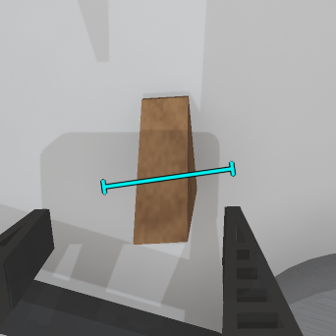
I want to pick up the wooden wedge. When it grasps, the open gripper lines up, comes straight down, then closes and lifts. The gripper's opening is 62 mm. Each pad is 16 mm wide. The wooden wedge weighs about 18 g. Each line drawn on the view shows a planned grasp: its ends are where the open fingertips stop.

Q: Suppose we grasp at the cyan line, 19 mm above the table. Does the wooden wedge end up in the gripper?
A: Yes.
